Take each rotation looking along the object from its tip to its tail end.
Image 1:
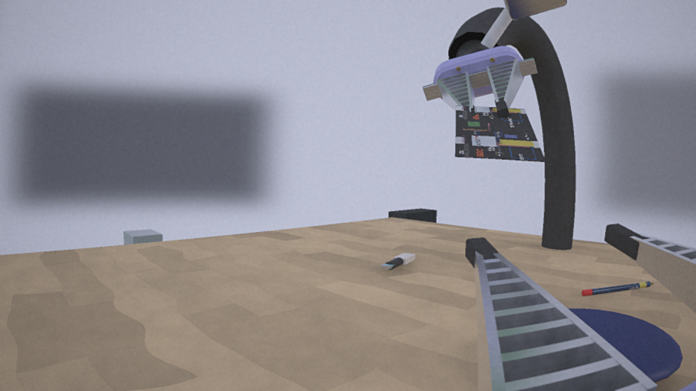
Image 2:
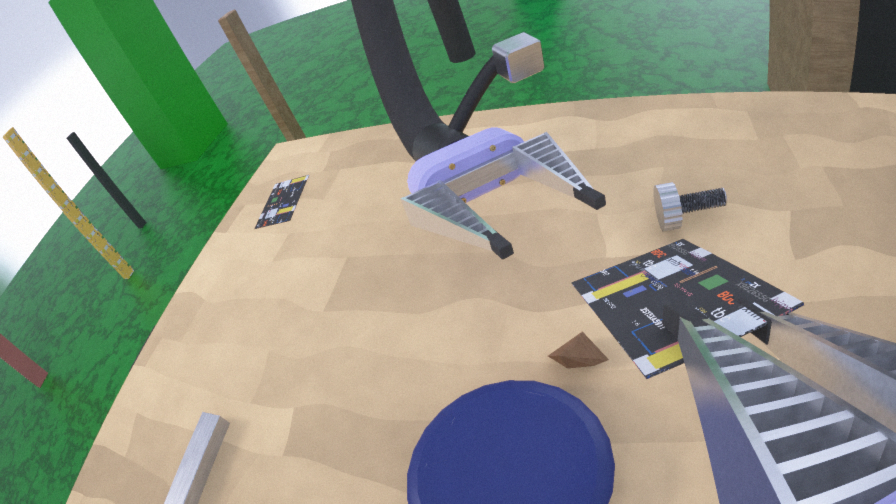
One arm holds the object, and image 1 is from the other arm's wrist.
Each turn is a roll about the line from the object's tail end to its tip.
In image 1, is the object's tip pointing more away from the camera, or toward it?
toward

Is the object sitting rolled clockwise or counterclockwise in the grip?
clockwise

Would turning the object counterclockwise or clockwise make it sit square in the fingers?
counterclockwise
